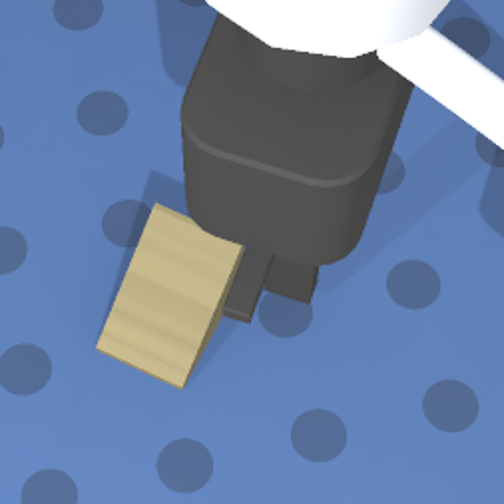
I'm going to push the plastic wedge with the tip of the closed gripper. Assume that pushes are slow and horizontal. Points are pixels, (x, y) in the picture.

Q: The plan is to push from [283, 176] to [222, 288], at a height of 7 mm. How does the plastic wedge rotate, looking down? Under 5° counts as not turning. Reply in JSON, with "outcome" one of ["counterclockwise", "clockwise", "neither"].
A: {"outcome": "clockwise"}
